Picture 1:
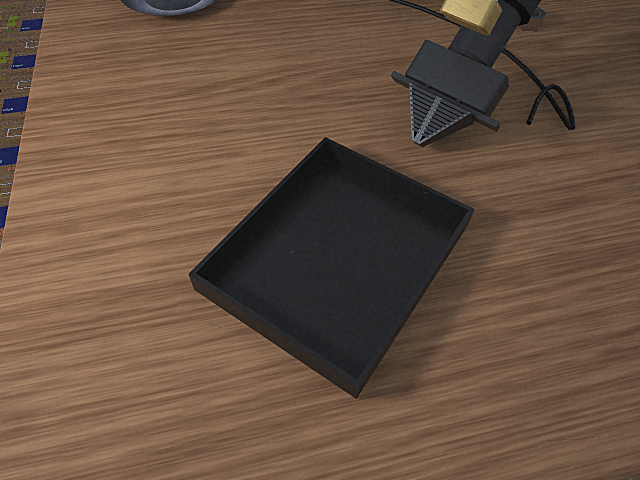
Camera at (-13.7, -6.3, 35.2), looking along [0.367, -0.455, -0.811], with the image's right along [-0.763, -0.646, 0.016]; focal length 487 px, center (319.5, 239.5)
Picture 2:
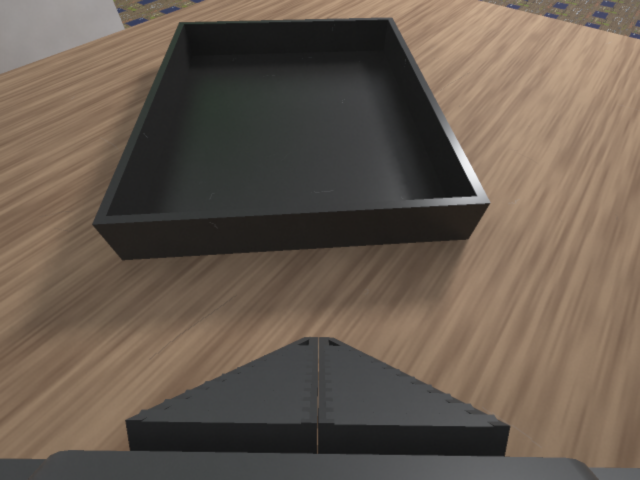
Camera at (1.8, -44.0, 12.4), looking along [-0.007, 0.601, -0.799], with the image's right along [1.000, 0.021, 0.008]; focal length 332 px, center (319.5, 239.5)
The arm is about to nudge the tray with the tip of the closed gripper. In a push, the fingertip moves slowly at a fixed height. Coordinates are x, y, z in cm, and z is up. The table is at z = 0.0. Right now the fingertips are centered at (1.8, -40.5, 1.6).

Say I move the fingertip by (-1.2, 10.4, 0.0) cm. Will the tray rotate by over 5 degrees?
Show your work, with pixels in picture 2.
The push goes from (318, 356) to (299, 150).
In picture 2, it goes mostly up.
The center of mass is at (292, 116). Projected to the push's height, it's at (292, 101).
The push's line passes through the center of mass.
Pushing up, through the center of mass, slides it with almost no turn.
Answer: No.
